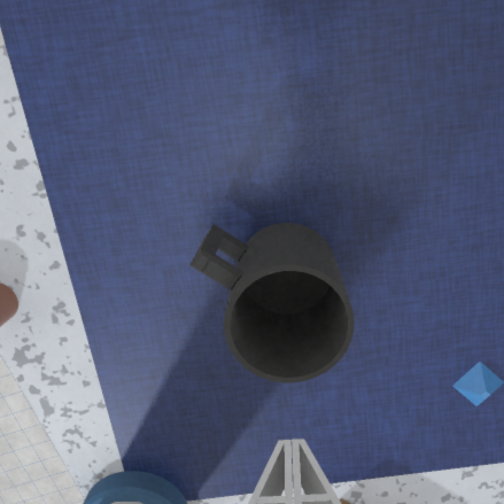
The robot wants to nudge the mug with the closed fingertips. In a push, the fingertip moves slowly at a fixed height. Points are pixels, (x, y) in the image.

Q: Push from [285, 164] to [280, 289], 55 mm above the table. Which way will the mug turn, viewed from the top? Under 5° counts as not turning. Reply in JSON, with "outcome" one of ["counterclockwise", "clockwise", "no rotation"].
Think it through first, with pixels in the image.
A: In the image, it goes mostly down.
The center of mass is at [280, 286]. Projected to the push's height, it's at [280, 296].
The push's line passes through the center of mass.
Pushing down, through the center of mass, slides it with almost no turn.
Answer: {"outcome": "no rotation"}
